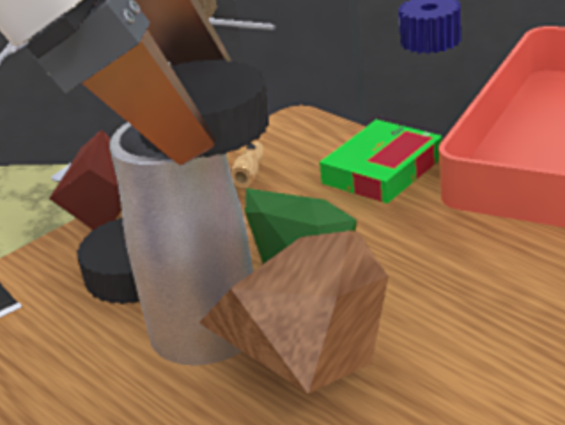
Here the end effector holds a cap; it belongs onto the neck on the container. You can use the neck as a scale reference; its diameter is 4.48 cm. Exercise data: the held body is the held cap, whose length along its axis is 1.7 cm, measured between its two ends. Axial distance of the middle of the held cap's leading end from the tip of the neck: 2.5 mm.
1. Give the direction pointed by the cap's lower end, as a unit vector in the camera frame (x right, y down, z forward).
[0.09, 0.81, 0.57]

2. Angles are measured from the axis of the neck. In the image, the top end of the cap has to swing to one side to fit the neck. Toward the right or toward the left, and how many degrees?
Toward the left, 2°

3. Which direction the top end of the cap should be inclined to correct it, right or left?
It should be inclined to the left.

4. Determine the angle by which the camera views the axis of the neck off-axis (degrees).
63°

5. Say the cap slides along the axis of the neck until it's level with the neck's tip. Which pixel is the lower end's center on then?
(205, 132)

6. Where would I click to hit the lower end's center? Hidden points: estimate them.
(204, 127)

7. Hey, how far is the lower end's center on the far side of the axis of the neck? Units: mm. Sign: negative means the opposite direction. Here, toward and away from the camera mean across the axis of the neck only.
-6

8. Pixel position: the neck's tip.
(165, 133)

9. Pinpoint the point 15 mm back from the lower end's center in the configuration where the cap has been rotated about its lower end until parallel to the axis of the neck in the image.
(198, 92)

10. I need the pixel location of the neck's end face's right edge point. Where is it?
(218, 123)

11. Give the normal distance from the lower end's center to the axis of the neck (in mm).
17 mm
